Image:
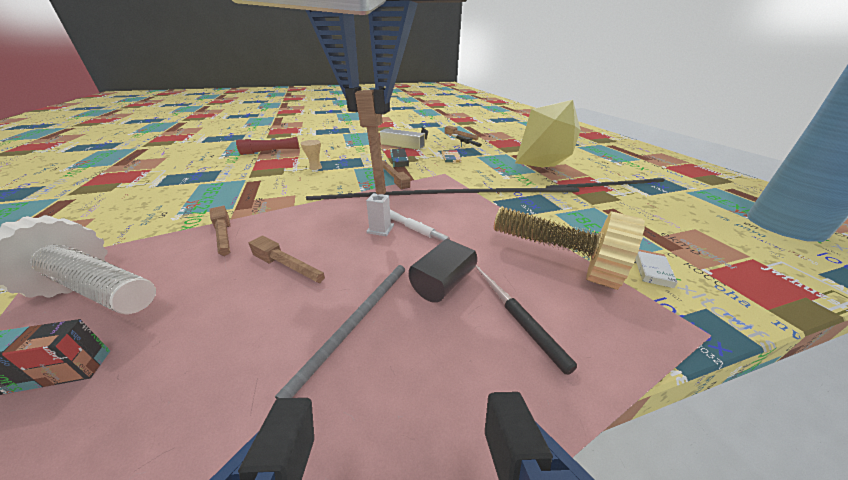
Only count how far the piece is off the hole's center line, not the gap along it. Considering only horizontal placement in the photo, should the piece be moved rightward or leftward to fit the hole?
It should be moved leftward.
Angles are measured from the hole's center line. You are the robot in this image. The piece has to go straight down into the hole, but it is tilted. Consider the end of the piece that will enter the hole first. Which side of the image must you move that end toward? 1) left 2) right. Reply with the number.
1
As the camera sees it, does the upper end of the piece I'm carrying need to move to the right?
Yes
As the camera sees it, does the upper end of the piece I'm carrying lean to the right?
No
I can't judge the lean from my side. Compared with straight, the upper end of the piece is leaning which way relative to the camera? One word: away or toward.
away
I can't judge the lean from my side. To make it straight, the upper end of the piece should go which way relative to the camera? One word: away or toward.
toward
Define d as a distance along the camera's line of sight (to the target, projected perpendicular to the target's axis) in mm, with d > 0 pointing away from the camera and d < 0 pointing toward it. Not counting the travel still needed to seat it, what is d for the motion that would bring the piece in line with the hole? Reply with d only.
11.2
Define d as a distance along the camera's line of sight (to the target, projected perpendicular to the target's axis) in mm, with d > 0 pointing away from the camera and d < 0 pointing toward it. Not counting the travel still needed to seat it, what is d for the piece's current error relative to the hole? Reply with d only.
-11.2
